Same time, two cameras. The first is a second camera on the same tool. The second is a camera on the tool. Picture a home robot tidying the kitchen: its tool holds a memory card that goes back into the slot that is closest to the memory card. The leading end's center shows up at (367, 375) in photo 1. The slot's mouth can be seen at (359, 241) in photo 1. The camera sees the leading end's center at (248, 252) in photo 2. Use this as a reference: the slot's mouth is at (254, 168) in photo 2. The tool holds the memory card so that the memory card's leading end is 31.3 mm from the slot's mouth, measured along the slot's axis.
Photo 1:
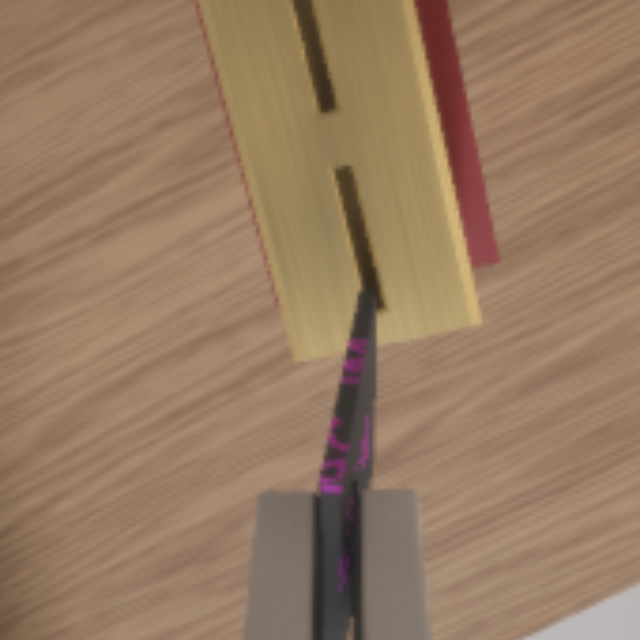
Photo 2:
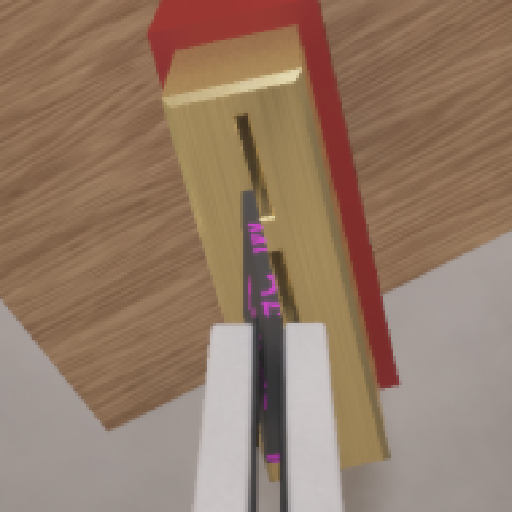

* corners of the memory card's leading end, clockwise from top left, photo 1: (359, 289), (376, 290), (374, 456), (358, 455)
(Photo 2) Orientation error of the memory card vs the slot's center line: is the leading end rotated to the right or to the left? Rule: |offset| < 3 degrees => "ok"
left
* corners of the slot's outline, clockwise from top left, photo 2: (234, 118), (247, 115), (272, 216), (260, 219)
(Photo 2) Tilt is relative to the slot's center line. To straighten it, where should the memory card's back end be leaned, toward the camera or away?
It should be leaned away from the camera.
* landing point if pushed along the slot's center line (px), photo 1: (362, 250)
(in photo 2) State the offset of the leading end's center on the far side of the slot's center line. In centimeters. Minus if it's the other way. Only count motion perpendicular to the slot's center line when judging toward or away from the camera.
-0.16
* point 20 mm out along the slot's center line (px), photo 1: (362, 313)
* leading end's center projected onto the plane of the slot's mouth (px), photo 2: (251, 161)
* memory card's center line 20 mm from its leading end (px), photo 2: (262, 330)
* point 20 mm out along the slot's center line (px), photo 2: (251, 222)
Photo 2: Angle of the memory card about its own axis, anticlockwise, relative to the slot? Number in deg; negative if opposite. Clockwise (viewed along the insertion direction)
-13
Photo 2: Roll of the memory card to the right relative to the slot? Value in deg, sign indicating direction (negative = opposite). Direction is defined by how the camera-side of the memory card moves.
+13
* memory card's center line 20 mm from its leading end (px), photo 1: (347, 491)
